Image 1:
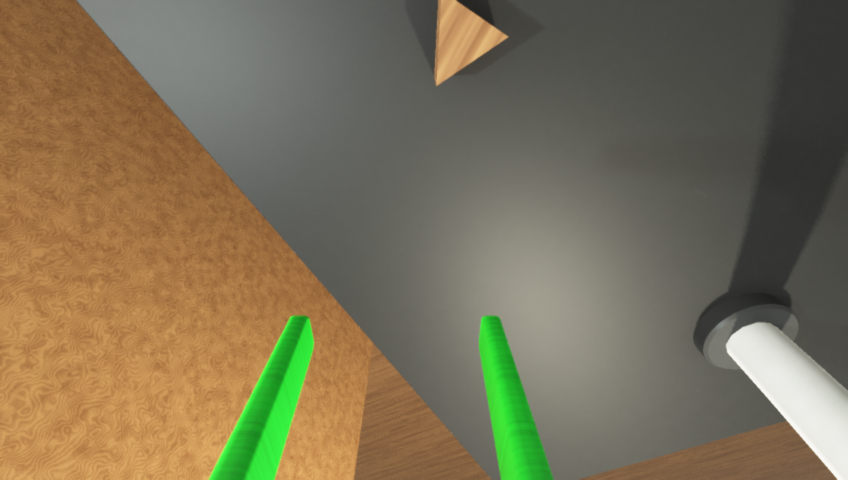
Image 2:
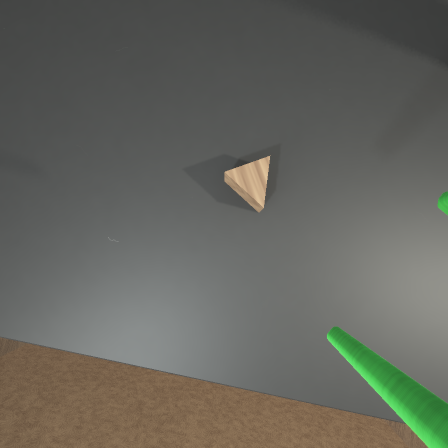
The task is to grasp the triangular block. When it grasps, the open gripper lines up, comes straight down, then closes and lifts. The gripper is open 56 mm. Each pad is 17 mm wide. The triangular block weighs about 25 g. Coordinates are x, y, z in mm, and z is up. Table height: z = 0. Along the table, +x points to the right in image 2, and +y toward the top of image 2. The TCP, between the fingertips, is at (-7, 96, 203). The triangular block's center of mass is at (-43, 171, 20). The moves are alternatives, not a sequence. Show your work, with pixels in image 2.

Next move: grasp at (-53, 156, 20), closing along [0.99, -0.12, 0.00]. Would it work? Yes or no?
Open fingertips: (214, 193) and (269, 200)
Their height above the table: 20 mm
Way in: clear.
The fingers overlap it by 20 mm from their tips.
They meet a corner or a slope.
That's too steep for friction to hold.
Answer: No

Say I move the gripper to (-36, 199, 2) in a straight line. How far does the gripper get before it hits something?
Path of the gripper's tip: (401, 277) to (256, 161)
Height above the table: 203 mm to 2 mm
After 186 mm, a finger hits the triangular block at (243, 187).
Answer: About 186 mm
